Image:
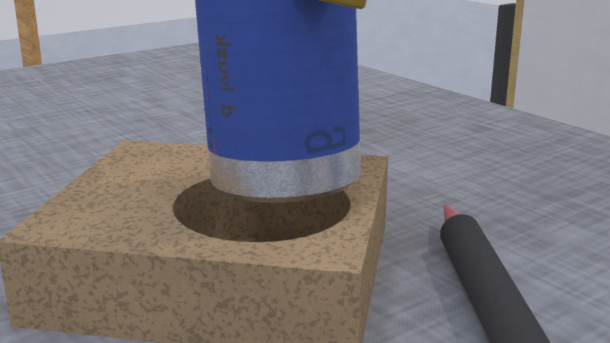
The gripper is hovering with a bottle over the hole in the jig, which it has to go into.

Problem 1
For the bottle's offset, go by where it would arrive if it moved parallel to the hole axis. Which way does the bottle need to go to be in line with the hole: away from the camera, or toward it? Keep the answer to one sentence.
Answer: It needs to go toward the camera.
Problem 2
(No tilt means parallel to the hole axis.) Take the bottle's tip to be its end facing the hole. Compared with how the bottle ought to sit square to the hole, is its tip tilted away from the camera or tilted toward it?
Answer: Toward it
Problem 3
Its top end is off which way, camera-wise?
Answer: Away from the camera.
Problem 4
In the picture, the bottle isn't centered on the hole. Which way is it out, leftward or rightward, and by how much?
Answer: Rightward, 6.6 mm
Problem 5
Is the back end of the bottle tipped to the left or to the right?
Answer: left
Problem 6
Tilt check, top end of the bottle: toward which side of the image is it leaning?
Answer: Left
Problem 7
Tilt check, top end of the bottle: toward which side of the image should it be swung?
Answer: Right
